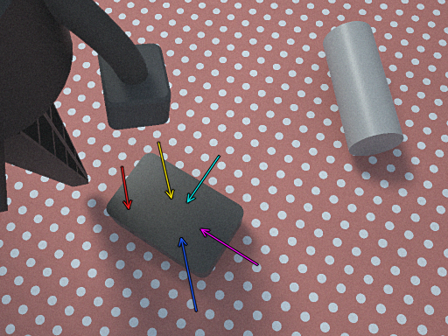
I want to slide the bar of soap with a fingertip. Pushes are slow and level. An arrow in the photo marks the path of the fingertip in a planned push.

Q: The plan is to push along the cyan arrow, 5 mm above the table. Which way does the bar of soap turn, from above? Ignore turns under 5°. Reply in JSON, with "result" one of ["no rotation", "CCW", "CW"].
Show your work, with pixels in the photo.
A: The push goes from (219, 156) to (187, 201).
In the photo, it goes mostly down.
The center of mass is at (176, 214).
The push's line passes through the center of mass.
Pushing down, through the center of mass, slides it with almost no turn.
Answer: {"result": "no rotation"}
